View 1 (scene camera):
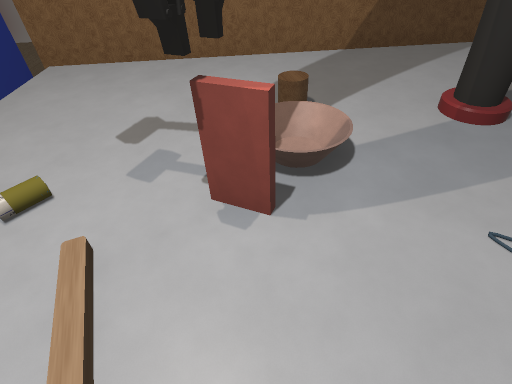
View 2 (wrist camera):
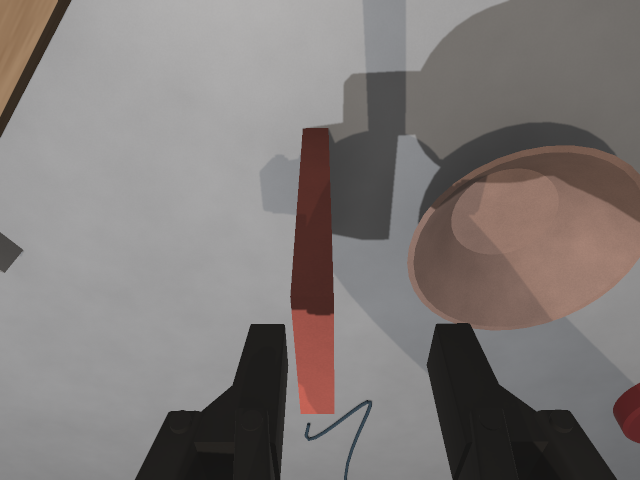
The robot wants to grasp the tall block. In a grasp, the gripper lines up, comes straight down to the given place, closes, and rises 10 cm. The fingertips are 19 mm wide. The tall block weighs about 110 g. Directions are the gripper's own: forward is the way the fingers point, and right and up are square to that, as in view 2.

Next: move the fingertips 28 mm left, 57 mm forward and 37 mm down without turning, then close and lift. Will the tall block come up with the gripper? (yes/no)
no

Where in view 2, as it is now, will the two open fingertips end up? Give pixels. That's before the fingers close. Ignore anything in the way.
(232, 295) and (326, 295)

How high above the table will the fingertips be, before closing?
93 mm

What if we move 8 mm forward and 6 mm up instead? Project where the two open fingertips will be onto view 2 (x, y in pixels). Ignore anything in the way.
(287, 311) and (428, 310)
